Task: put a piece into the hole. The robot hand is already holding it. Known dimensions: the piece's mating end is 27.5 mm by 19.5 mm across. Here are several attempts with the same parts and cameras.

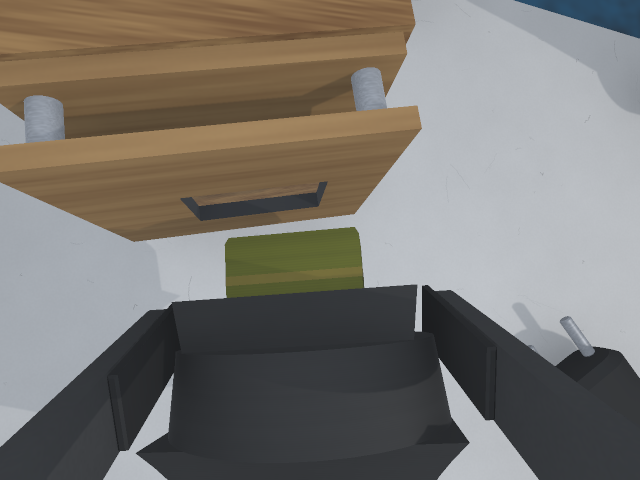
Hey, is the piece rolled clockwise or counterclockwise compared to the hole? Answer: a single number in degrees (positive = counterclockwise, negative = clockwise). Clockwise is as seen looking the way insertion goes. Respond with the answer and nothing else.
+12
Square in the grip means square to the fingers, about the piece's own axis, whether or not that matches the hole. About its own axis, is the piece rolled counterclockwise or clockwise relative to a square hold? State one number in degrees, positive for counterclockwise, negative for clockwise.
+9
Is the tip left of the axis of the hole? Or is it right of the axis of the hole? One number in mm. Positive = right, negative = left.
+7.8
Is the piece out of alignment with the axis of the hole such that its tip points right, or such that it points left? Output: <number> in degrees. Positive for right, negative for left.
+5
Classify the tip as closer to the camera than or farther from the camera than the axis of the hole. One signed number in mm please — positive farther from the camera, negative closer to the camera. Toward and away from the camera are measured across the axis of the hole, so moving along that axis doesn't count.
+2.5
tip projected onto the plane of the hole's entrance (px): (293, 201)
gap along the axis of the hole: 8.9 mm

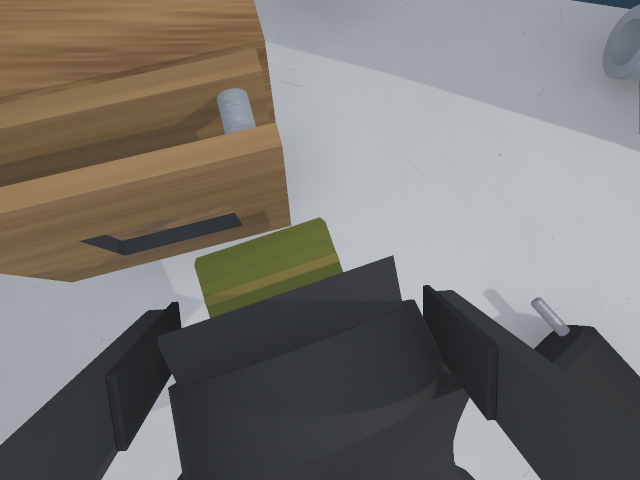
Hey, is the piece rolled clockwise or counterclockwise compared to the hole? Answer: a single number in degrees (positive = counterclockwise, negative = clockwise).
0
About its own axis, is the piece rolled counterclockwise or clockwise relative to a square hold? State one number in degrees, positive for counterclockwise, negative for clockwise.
0
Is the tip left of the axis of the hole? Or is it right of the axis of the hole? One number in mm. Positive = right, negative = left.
+18.6
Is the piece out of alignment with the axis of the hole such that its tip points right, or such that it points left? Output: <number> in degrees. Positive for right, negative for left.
-4
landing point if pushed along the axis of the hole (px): (255, 213)
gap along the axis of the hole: 7.4 mm

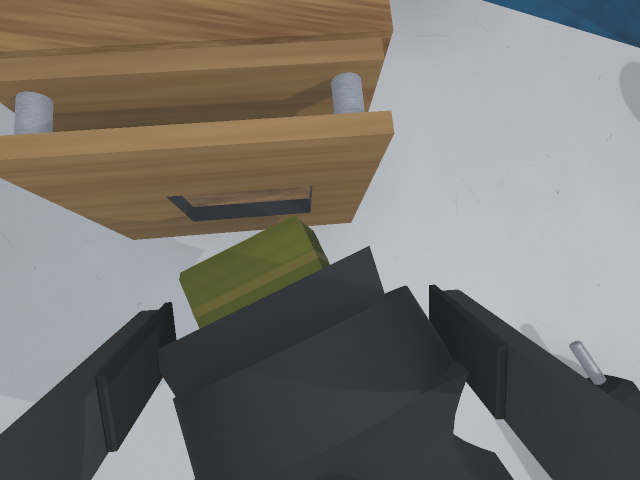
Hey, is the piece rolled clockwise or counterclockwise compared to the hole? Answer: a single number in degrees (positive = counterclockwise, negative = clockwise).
+11
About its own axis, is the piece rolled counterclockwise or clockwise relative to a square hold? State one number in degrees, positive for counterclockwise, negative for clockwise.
+11
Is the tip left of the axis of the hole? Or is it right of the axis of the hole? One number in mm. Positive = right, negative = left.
+0.2
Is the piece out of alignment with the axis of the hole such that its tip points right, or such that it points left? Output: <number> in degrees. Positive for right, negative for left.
-20
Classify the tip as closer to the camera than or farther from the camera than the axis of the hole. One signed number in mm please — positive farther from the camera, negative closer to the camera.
+2.0
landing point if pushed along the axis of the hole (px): (247, 208)
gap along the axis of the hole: 9.2 mm

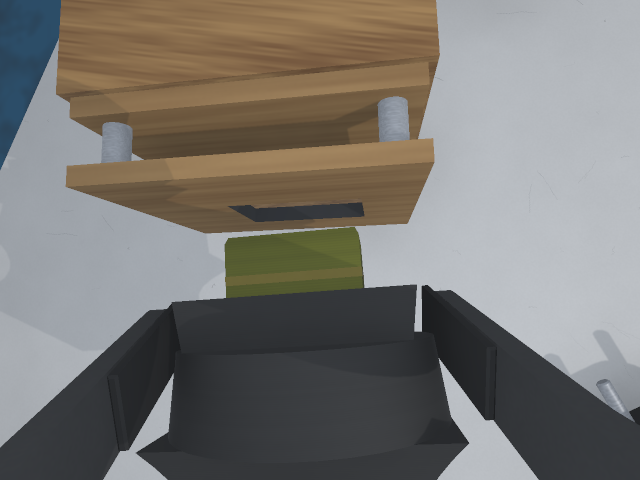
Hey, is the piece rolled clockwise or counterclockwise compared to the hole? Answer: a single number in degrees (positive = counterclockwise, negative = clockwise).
-1
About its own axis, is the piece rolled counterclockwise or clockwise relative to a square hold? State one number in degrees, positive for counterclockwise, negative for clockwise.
+9
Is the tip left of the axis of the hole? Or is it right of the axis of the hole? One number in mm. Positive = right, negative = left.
-1.0
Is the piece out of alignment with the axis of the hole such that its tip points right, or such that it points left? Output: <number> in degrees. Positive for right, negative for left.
-2
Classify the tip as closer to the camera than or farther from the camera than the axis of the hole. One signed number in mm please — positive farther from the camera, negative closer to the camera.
-3.9
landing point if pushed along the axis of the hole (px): (297, 208)
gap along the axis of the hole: 7.1 mm

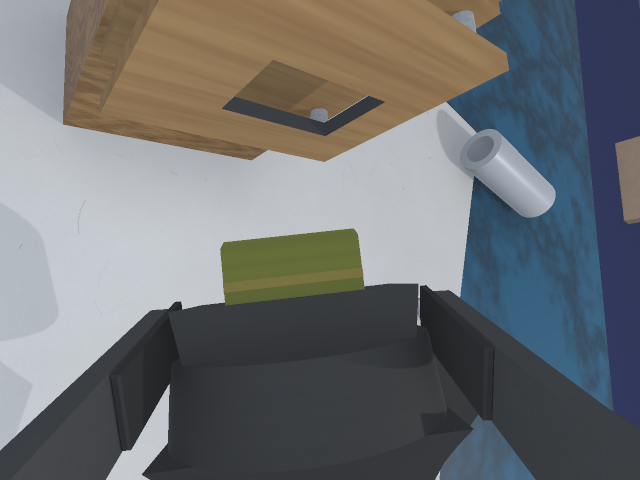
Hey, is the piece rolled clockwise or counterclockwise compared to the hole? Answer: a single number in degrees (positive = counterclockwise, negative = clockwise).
+36
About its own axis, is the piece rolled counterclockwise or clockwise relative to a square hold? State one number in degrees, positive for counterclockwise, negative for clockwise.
0
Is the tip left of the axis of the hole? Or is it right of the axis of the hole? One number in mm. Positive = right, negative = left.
-4.8
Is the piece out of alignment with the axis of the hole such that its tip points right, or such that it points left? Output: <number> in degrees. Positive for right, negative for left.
-3
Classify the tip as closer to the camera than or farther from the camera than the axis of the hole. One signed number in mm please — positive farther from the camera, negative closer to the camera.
+6.9
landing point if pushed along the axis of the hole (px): (283, 120)
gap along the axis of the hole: 28.3 mm

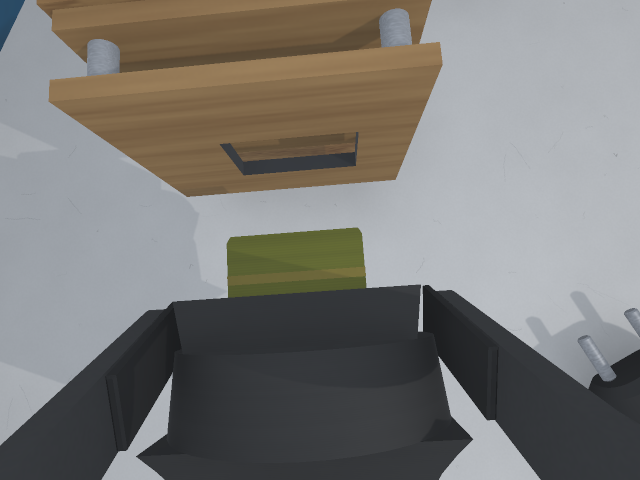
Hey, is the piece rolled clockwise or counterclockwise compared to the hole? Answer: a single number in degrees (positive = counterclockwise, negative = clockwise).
0
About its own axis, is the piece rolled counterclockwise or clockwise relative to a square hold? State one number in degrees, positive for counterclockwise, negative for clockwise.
+6
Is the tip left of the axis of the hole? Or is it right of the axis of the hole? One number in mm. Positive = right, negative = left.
-0.2
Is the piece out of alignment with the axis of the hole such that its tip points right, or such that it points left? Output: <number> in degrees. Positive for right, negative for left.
0
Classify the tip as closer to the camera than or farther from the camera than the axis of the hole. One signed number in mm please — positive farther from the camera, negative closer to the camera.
+0.7
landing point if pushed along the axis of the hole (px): (293, 157)
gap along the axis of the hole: 19.4 mm

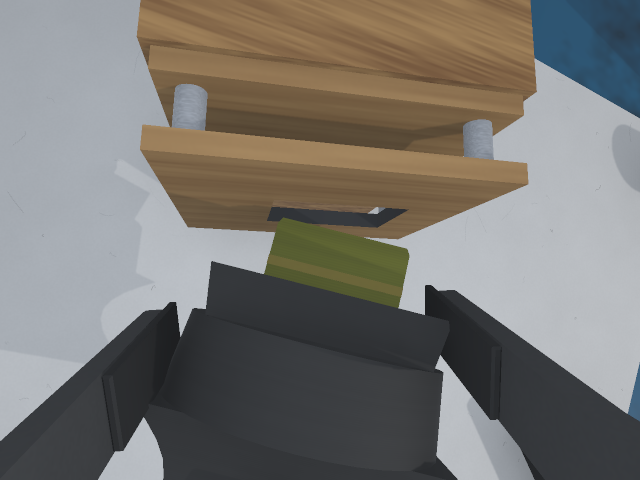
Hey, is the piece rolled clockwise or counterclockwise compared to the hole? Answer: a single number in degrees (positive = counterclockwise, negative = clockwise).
+9
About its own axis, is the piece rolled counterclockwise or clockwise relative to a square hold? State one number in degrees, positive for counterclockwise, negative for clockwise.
0
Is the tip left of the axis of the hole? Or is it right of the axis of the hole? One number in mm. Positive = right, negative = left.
+2.1
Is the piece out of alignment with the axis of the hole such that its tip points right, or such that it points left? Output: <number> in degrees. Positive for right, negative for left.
+13
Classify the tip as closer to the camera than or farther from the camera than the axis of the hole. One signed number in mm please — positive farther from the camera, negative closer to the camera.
-1.4
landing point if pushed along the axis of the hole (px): (341, 214)
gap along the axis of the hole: 6.1 mm

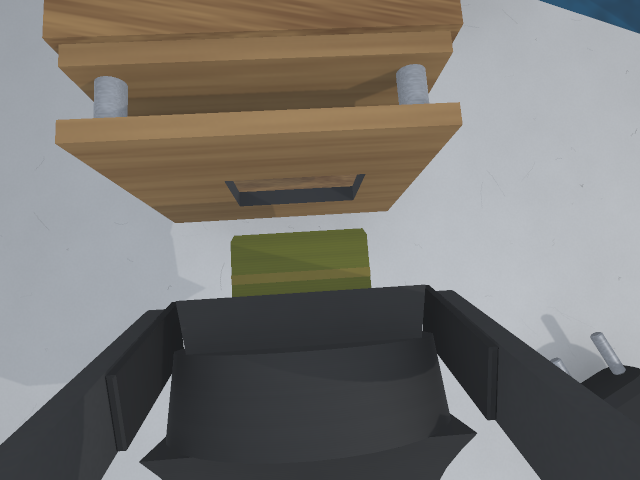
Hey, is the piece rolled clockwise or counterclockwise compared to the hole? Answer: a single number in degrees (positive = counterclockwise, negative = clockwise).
0
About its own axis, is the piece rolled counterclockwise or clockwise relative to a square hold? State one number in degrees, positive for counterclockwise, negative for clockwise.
0
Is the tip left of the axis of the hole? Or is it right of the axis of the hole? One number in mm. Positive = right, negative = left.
0.0
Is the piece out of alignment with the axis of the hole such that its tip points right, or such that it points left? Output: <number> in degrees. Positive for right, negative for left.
0
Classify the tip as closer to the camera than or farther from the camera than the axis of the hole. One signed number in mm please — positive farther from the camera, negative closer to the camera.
0.0
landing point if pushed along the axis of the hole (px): (296, 191)
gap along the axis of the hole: 11.1 mm
